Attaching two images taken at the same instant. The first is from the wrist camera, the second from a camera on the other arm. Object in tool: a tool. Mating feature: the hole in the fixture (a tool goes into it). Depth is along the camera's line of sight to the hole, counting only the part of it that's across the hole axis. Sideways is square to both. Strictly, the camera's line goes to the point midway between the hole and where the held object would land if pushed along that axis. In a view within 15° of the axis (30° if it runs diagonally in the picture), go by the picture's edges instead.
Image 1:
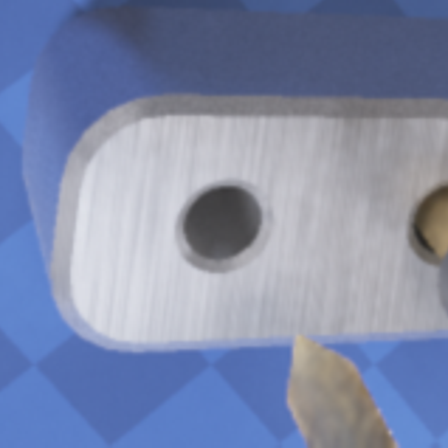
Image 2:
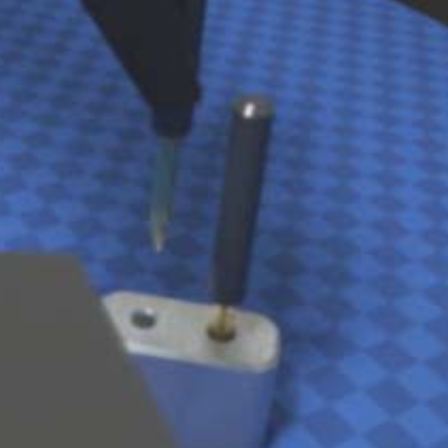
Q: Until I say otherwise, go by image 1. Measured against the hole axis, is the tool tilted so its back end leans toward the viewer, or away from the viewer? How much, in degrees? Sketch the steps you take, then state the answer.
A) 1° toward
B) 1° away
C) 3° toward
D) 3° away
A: If it were straight, the tool would be seen about 27° from end-on
It's seen about 30° from end-on
Its back end leans 30 - 27 = 3° away from the viewer, so its leading end points toward the viewer
Answer: D

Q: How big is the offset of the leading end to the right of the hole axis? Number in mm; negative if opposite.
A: 1.2

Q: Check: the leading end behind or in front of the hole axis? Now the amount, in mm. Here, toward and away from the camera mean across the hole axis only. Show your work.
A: Image 1: leading end at (299, 339), hole at (224, 226)
Image 2: leading end at (157, 250), hole at (144, 318)
Let g be the gap along the axis, d the offset away from image 1's camera, and s the offset to the right in image 1
s ≈ 1.2 mm
In image 1 it looks 10.8 mm out along the axis: 0.4 g + 0.92 d - 0.01 s = 10.8
In image 2 it looks 18.2 mm out along the axis: 0.77 g - 0.58 d + 0.28 s = 18.2
Solving: g = 24.1 mm, d = 1.3 mm
Answer: behind, 1.3 mm
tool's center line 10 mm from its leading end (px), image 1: (329, 399)
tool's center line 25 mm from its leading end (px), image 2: (165, 173)
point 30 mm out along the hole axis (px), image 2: (153, 230)
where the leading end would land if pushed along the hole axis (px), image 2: (150, 320)
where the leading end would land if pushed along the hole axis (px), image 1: (242, 230)
